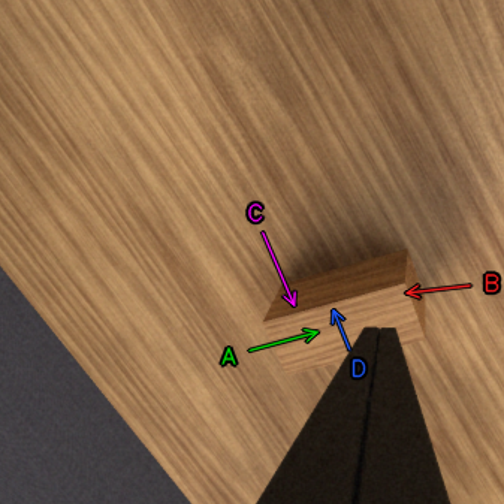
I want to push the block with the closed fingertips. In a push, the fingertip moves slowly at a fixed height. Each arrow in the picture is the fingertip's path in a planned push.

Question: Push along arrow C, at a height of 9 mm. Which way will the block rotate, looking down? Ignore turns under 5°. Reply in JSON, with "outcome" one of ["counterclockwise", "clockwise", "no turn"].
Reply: {"outcome": "counterclockwise"}
